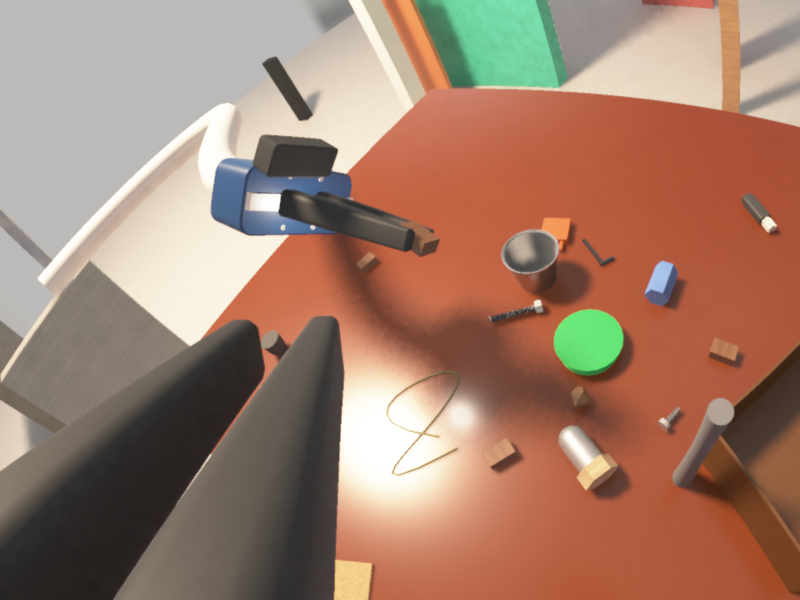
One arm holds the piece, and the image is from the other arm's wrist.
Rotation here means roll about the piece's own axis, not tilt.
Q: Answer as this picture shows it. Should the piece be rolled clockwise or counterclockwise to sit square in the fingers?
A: clockwise
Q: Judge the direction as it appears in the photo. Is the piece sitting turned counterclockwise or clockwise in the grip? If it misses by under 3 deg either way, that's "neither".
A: counterclockwise
